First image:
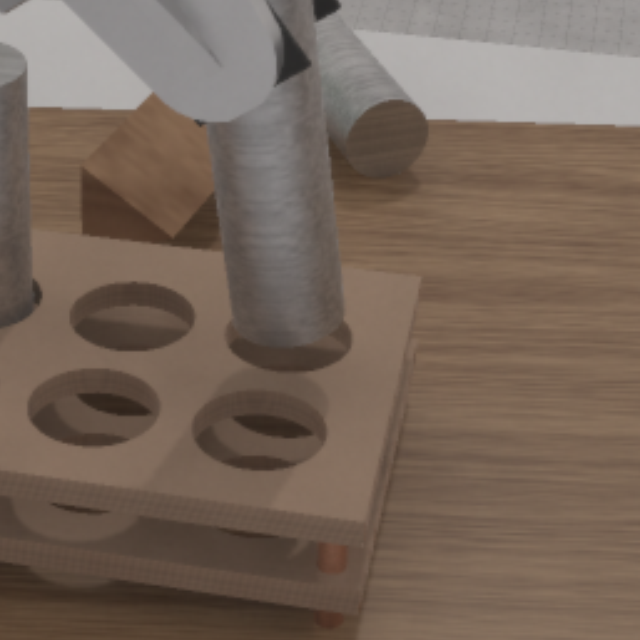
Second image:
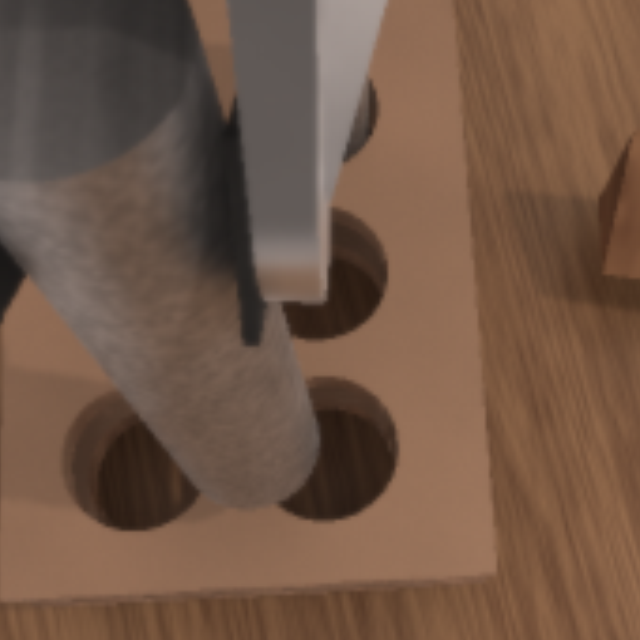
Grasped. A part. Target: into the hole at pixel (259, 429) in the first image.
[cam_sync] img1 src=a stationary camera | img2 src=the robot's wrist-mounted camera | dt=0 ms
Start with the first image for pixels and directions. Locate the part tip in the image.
[288, 313]
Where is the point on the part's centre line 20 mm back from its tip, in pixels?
[277, 217]
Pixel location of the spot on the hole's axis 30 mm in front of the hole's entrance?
[264, 280]
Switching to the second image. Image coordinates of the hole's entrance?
[136, 457]
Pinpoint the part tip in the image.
[250, 443]
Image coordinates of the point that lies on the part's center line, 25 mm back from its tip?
[211, 369]
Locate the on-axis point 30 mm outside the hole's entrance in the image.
[76, 405]
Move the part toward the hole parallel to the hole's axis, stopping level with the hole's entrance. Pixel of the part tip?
[259, 460]
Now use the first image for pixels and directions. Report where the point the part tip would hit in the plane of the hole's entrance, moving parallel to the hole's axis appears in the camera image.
[286, 368]
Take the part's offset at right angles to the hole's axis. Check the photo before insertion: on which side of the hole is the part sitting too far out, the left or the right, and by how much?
The right, 4 mm
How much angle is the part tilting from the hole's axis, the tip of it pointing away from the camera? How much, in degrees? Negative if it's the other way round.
2
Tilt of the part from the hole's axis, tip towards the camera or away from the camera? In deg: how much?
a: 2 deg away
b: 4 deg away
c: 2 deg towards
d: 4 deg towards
a
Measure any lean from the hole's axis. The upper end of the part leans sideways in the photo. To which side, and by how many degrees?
Left, 8°
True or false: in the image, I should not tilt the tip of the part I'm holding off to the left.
False
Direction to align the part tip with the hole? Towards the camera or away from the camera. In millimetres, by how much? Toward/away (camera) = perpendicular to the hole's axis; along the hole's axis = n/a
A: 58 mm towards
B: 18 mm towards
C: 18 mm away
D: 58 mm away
B
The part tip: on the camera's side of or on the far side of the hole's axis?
Far side
